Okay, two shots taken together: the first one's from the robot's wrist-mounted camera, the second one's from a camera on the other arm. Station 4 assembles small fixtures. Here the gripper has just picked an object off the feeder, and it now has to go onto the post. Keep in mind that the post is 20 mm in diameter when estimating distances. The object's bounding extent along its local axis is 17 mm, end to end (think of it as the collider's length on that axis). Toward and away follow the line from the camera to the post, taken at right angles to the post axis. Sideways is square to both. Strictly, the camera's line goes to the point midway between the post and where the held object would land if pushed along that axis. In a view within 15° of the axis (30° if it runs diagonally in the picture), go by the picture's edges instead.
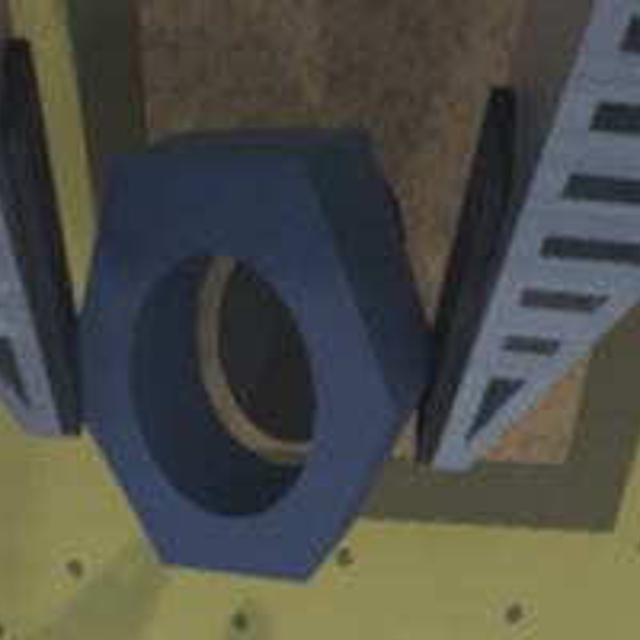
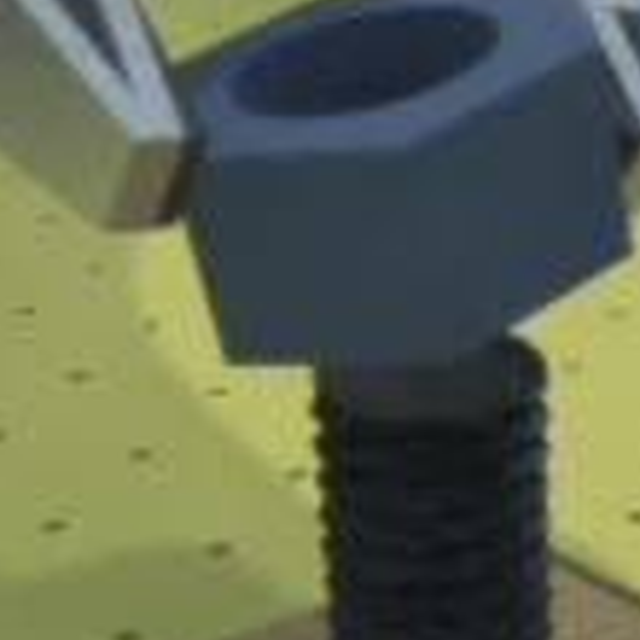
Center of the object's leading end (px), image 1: (281, 350)
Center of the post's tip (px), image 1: (295, 345)
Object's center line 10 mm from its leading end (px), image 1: (247, 377)
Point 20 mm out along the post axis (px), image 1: (265, 402)
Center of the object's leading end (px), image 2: (411, 263)
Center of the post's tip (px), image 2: (428, 360)
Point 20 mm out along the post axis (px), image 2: (417, 114)
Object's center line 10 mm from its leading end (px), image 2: (383, 146)
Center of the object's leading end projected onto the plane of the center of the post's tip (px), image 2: (415, 357)
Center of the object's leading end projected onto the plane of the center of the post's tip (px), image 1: (293, 329)
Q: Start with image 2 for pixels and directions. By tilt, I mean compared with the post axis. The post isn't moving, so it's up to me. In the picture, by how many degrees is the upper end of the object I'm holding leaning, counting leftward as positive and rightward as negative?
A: 10°
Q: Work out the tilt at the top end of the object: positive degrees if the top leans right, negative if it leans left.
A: -10°
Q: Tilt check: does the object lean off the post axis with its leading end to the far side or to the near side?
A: Far side
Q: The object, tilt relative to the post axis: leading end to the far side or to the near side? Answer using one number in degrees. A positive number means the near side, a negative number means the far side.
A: -7
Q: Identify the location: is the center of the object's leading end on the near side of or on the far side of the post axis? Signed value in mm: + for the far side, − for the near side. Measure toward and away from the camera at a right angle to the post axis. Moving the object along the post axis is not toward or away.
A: 1
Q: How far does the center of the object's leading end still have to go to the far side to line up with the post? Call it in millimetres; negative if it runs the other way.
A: -1
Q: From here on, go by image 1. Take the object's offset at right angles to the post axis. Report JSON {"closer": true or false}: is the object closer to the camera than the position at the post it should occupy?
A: {"closer": true}
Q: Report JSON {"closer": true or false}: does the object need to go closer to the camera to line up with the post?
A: {"closer": false}
